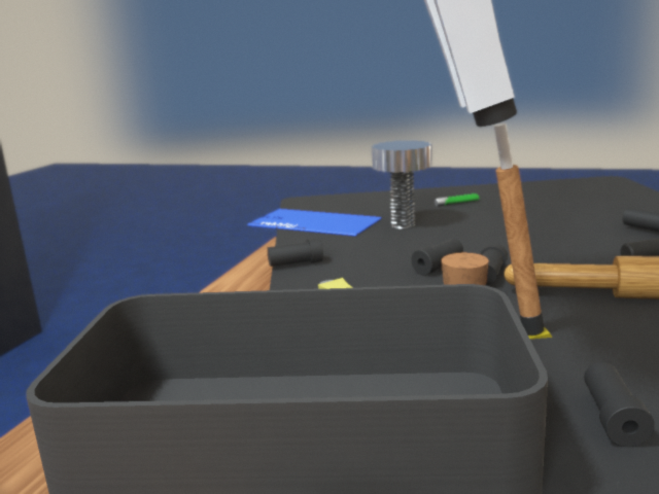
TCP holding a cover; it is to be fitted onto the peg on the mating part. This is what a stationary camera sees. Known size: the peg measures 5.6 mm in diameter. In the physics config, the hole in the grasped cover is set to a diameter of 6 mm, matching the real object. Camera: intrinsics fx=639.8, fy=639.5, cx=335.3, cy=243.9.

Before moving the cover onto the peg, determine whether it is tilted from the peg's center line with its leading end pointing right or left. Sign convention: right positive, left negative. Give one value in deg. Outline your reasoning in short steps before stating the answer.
Leading end at (496, 119)
10 mm back along its center line: (490, 96)
If it were straight, that would be at (492, 95)
The difference has a component of 2.9 px left
At about 2.51 px/mm, that's 2.9 / 2.51 = 1.2 mm
Its tail end leans asin(1.2 / 10) = 7° that way, so its leading end points right
=> +7
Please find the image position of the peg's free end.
(499, 124)
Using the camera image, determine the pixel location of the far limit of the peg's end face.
(499, 123)
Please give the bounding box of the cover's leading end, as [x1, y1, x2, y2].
[476, 111, 517, 127]
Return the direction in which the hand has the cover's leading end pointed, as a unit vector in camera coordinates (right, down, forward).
[0.35, 0.89, 0.29]
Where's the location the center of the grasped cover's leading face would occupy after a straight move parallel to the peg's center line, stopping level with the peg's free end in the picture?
(499, 138)
